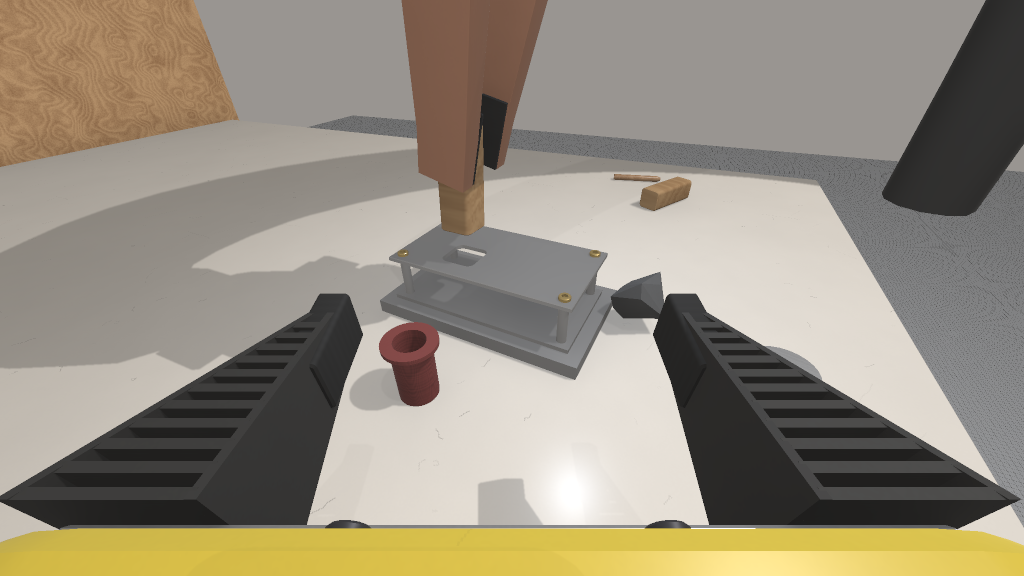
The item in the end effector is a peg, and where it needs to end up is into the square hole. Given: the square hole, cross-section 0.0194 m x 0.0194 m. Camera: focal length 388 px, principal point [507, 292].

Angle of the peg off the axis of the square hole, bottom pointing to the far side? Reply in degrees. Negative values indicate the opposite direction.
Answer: -3

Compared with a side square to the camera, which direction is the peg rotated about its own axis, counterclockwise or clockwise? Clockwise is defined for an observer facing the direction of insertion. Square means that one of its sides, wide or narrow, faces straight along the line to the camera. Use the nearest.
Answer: clockwise

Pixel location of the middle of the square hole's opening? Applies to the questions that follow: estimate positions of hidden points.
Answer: [464, 255]

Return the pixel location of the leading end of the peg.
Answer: [463, 227]

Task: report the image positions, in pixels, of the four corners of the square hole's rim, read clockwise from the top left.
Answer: [439, 259], [459, 243], [489, 251], [470, 267]

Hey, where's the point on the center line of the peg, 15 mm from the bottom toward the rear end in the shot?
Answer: [462, 199]

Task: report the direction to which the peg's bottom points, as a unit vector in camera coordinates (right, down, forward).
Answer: [-0.02, 0.85, 0.53]

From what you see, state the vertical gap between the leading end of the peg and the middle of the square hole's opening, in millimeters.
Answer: 16 mm

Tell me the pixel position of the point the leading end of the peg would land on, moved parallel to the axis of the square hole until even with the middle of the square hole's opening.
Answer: [465, 255]
